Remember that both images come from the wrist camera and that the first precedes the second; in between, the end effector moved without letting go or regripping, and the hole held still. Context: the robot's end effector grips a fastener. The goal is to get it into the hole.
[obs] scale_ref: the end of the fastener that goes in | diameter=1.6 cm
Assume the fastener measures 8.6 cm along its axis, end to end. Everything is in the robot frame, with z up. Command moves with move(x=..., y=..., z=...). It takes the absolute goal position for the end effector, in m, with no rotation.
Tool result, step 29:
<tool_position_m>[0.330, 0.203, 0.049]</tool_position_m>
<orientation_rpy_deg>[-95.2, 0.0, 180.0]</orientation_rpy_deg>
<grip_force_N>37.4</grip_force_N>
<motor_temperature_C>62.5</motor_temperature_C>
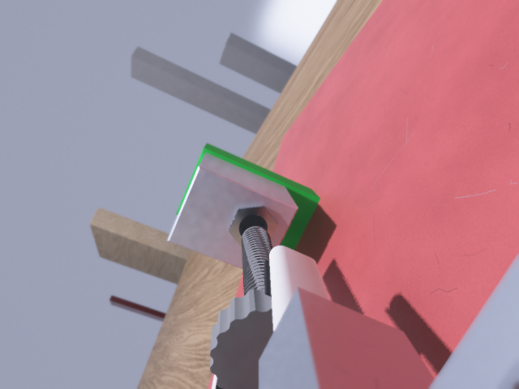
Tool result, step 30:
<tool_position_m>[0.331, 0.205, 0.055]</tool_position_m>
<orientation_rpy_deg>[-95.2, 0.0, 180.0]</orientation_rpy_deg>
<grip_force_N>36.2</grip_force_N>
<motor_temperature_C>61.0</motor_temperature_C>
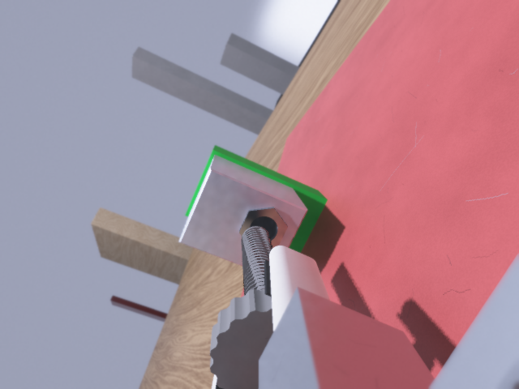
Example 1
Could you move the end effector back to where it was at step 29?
move(x=0.330, y=0.203, z=0.049)
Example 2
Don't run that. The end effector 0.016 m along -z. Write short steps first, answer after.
Now at [0.331, 0.205, 0.055]
Move by [0.000, 0.000, -0.016]
x: 0.331 + 0.000 = 0.331
y: 0.205 + 0.000 = 0.205
z: 0.055 - 0.016 = 0.039
So: move(x=0.331, y=0.205, z=0.039)
